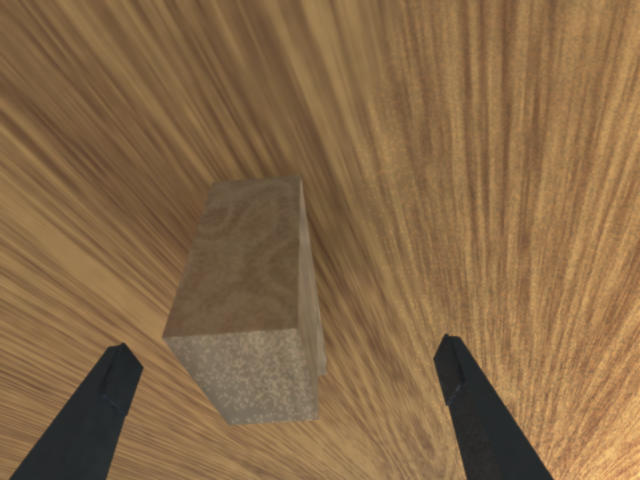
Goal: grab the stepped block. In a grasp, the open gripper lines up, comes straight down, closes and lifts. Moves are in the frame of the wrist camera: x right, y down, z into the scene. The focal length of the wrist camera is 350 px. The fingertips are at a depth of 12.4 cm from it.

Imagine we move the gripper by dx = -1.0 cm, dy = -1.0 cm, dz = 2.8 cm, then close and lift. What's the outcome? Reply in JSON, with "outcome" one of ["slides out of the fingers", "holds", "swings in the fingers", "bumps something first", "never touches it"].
{"outcome": "holds"}

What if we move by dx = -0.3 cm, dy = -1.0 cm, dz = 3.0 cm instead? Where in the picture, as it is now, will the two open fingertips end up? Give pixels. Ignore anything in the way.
[165, 310] and [408, 304]
